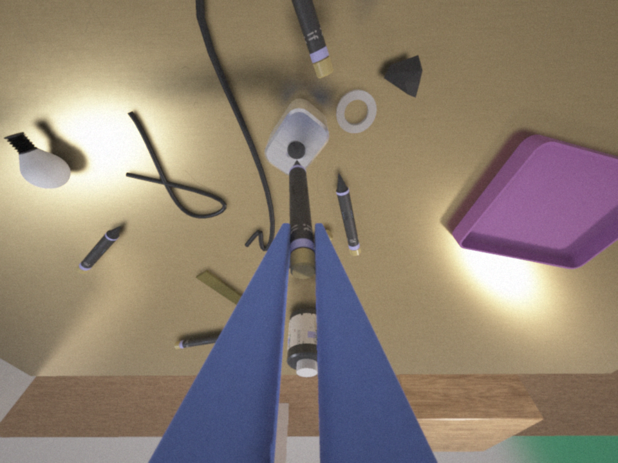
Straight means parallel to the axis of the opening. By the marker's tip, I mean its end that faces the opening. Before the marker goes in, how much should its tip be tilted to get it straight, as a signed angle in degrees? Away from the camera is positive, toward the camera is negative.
+4°
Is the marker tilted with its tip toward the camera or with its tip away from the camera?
It's tilted 4° with its tip toward the camera.
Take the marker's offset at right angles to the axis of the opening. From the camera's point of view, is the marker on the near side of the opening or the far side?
The far side.
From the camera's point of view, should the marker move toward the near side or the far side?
Toward the near side.
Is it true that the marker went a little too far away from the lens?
Yes
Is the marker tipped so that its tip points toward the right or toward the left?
Its tip points toward the left.
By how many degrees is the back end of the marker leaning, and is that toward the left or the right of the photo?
4°, toward the right.
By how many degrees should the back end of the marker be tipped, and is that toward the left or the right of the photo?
4°, toward the left.
